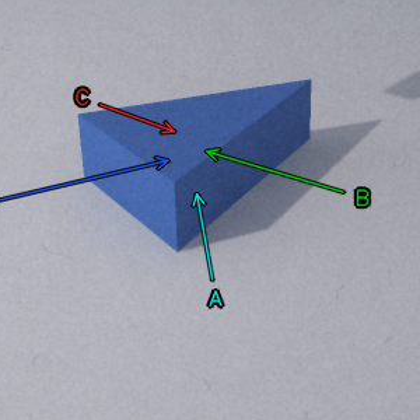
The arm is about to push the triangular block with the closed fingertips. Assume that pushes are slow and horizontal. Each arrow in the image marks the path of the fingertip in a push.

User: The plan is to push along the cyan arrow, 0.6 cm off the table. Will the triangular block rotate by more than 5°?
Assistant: Yes.
